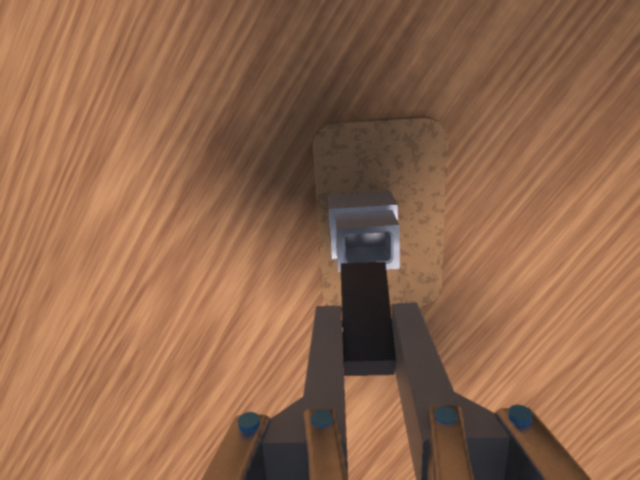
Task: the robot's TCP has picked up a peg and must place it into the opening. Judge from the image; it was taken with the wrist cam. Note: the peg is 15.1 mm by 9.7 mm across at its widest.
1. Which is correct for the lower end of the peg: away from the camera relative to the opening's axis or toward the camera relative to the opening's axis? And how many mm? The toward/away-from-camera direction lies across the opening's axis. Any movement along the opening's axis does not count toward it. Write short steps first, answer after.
Leading end at (362, 271), opening at (368, 249)
Gap along the axis ≈ 20.5 mm
Pushed straight in, it lands at (357, 247)
Its miss has a component of 4.2 px toward the camera
Scale that way ≈ 2.43 px/mm
Offset = 4.2 / 2.43 = 1.7 mm
=> toward, 1.7 mm
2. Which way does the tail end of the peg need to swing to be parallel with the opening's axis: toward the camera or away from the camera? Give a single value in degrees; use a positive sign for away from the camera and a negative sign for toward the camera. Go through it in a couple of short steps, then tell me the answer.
Leading end at (362, 271)
30 mm back along its center line: (368, 352)
If it were straight, that would be at (372, 317)
The difference has a component of 39.5 px away from the camera
At about 2.92 px/mm, that's 39.5 / 2.92 = 13.5 mm
Its tail end leans asin(13.5 / 30) = 27° that way, so its leading end points toward the camera
=> -27
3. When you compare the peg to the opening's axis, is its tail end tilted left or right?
left
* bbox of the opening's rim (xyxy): [344, 233, 391, 264]
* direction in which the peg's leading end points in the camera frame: [0.00, -0.77, 0.64]
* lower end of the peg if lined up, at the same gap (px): (374, 273)
